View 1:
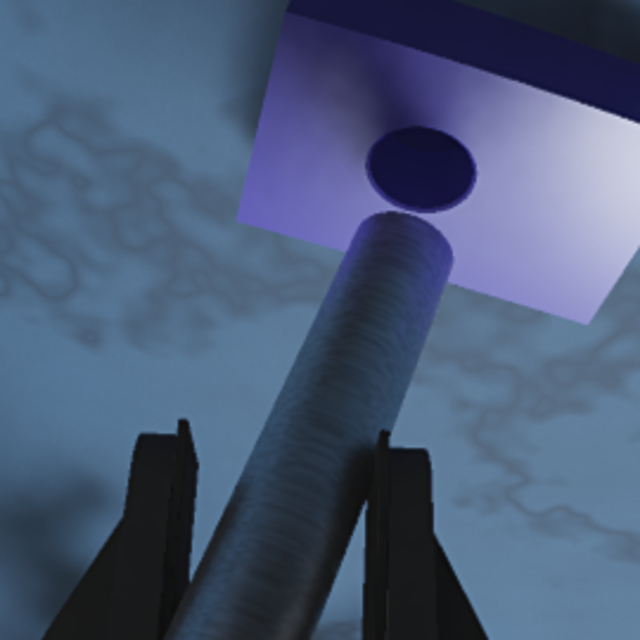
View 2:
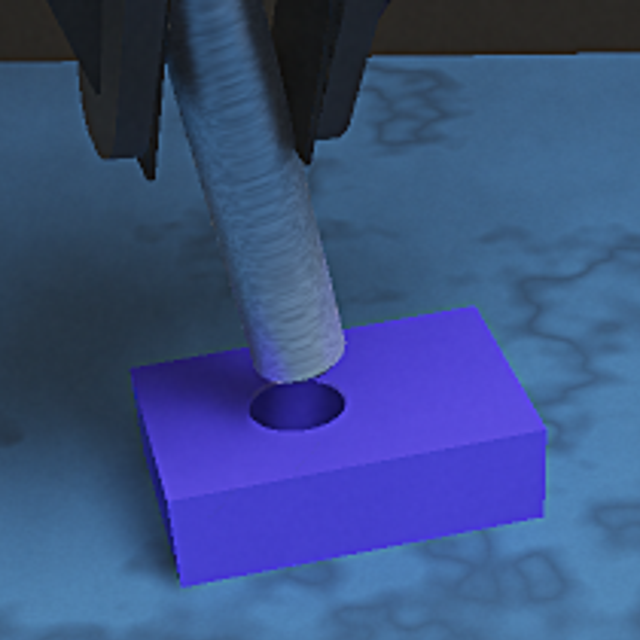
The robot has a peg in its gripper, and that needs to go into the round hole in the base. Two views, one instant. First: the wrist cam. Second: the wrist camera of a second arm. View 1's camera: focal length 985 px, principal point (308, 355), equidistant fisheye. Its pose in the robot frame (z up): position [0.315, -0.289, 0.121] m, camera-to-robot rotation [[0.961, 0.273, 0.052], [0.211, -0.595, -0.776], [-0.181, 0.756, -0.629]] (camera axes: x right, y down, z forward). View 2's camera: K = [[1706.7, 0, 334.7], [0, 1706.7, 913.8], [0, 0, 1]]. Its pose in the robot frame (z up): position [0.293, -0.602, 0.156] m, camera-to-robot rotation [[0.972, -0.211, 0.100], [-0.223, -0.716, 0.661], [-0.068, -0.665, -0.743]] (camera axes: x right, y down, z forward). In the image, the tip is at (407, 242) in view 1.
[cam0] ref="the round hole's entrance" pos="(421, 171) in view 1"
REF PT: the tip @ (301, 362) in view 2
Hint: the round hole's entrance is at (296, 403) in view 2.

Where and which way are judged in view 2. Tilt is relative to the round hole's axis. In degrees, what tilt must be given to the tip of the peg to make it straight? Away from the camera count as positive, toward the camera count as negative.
-4°

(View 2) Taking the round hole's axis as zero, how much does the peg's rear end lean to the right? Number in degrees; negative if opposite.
-9

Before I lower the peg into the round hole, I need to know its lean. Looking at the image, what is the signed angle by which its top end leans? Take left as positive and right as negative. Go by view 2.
9°

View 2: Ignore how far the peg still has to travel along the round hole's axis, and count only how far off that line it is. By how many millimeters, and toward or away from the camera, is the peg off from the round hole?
5 mm toward the camera.

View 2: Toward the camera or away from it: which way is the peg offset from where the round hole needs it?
Toward

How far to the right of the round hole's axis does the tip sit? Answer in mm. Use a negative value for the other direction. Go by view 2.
1

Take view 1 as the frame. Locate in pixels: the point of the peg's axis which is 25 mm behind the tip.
(348, 381)

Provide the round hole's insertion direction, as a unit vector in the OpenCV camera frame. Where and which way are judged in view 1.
[0.18, -0.76, 0.63]

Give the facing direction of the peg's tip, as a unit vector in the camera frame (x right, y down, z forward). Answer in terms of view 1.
[0.34, -0.73, 0.59]

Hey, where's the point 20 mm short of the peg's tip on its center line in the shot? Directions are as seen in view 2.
(269, 239)

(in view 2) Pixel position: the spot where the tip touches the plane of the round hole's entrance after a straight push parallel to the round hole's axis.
(307, 419)

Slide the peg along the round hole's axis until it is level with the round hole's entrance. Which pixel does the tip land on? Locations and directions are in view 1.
(414, 197)
